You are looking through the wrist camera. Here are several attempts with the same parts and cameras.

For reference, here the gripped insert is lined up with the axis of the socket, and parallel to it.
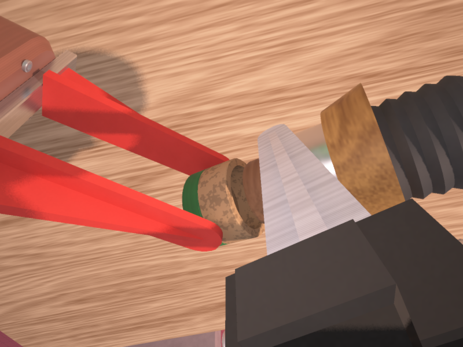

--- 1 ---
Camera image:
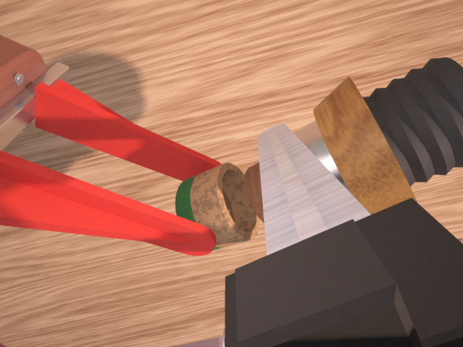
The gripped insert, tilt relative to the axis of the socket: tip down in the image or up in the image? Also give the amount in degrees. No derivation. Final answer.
5 degrees down

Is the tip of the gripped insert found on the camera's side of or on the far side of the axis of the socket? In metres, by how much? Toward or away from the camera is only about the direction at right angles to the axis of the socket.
0.0003 m to the far side

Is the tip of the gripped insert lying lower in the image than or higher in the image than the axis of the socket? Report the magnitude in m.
0.0022 m lower

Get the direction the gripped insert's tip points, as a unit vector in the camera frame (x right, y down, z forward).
[-0.81, 0.42, 0.42]

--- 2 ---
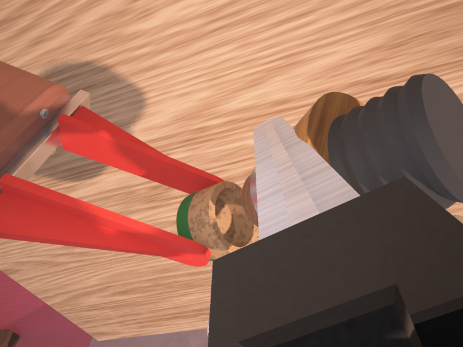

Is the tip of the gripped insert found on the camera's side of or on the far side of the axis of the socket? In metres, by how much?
0.0046 m to the far side

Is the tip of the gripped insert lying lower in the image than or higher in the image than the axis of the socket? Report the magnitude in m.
0.0030 m higher

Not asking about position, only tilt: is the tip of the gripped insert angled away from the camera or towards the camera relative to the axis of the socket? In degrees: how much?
17 degrees away

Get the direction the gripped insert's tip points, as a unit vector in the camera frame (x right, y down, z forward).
[-0.55, 0.30, 0.78]

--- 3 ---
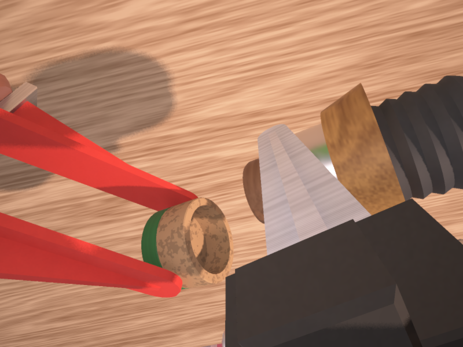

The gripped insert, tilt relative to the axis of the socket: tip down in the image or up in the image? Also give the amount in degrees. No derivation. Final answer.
0 degrees

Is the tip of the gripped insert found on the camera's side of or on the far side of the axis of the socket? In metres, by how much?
0.0127 m to the far side

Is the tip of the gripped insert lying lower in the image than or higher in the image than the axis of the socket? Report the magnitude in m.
0.0135 m higher

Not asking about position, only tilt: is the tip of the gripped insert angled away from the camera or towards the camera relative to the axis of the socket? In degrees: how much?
0 degrees

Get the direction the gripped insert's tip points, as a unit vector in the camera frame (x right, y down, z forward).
[-0.85, 0.30, 0.44]

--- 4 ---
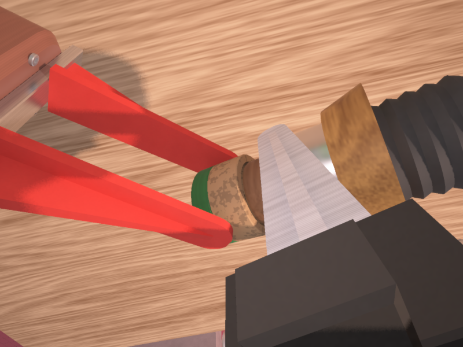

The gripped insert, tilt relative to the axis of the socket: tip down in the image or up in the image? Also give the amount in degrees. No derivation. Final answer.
0 degrees

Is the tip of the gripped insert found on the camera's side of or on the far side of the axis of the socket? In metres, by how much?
0.0000 m

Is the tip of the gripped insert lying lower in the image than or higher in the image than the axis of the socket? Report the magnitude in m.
0.0001 m lower

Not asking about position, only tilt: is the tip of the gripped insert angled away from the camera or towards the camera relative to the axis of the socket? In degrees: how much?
0 degrees

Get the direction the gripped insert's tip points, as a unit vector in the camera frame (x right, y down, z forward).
[-0.85, 0.30, 0.44]

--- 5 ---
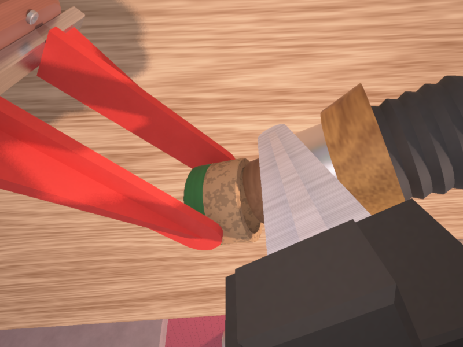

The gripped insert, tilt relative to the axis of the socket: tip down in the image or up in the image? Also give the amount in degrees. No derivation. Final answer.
9 degrees down

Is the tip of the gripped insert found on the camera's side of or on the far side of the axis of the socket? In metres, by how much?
0.0026 m to the far side

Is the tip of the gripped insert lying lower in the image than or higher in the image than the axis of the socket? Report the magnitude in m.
0.0022 m higher

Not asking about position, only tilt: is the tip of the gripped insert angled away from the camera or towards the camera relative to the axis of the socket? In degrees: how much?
7 degrees away

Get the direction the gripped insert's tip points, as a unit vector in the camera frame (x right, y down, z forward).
[-0.85, 0.30, 0.44]
